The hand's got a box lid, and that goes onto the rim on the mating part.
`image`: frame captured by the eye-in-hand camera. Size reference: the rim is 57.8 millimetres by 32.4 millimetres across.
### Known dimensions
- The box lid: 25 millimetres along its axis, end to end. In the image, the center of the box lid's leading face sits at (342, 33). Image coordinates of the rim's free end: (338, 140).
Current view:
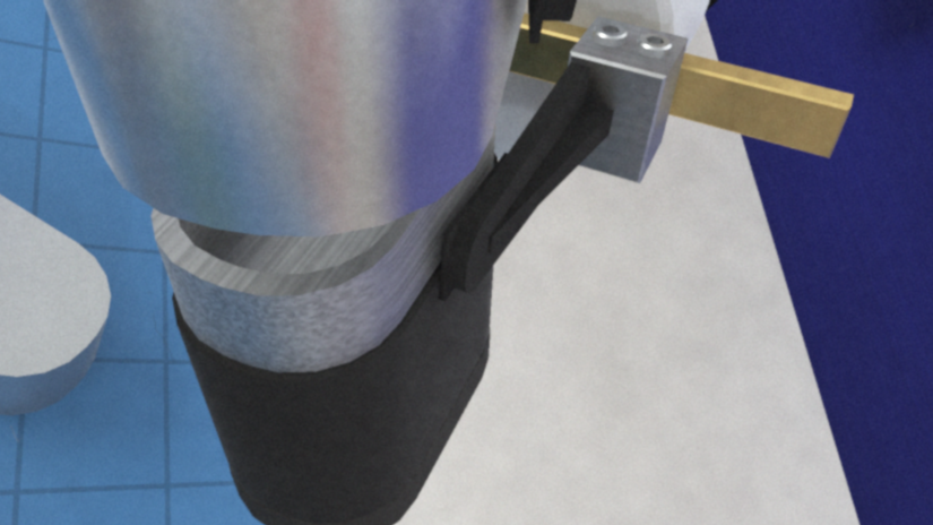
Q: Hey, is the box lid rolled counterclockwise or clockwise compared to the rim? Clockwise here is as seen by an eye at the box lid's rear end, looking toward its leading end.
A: counterclockwise
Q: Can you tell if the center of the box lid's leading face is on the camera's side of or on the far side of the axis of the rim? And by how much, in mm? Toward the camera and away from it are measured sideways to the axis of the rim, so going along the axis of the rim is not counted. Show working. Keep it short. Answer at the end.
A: Leading end at (342, 33), rim at (338, 140)
Gap along the axis ≈ 23.0 mm
Pushed straight on, it lands at (358, 193)
Its miss has a component of 54.3 px towards the camera
Scale that way ≈ 4.91 px/mm
Offset = 54.3 / 4.91 = 11.1 mm
=> camera's side, 11.1 mm
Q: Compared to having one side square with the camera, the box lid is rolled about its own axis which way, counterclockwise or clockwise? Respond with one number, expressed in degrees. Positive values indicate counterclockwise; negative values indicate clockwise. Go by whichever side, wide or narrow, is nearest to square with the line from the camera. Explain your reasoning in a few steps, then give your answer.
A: Across its leading end, its midline runs from (178, 13) to (514, 53)
Square to the camera, that would run from (164, 44) to (512, 21)
So it's rolled about 19° clockwise
=> -19
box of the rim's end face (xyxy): [151, 29, 495, 294]
